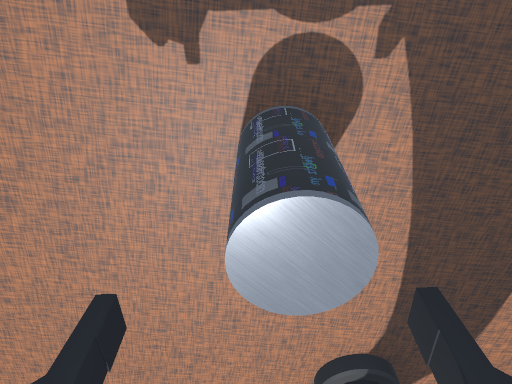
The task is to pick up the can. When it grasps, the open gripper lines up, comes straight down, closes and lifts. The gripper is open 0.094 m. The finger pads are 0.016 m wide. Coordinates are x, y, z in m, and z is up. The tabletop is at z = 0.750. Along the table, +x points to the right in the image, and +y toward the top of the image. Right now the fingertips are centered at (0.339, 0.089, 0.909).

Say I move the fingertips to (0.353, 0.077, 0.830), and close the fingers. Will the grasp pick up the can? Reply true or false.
true

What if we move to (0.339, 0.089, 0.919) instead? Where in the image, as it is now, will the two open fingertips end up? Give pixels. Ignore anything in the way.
(111, 336) and (423, 330)

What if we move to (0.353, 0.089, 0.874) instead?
(184, 245) and (414, 239)
